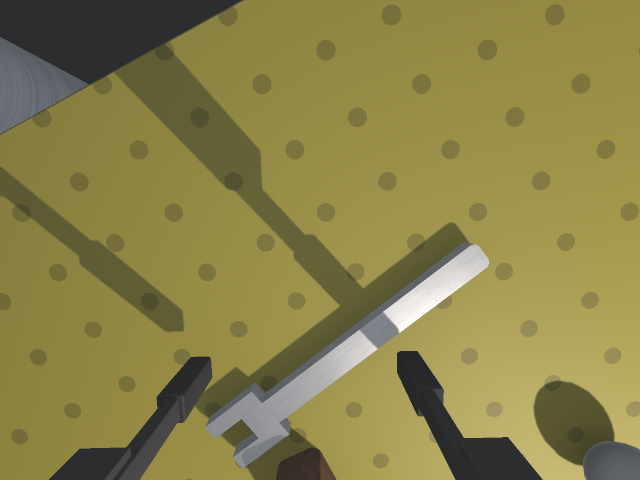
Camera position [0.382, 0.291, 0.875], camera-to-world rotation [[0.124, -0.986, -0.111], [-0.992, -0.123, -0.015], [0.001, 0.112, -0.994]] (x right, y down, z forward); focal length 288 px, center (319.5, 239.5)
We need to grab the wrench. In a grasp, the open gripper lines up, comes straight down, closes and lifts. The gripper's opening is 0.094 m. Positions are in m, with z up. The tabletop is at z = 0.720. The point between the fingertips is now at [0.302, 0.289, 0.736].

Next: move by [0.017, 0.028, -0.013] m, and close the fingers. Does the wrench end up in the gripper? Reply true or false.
false

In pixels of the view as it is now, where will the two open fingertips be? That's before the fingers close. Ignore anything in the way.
[172, 318] and [344, 314]

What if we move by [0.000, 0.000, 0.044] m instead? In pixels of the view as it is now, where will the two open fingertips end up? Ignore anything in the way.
[166, 435] and [429, 428]

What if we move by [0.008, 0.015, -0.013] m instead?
[195, 336] and [365, 332]

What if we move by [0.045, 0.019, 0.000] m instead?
[180, 277] and [372, 272]
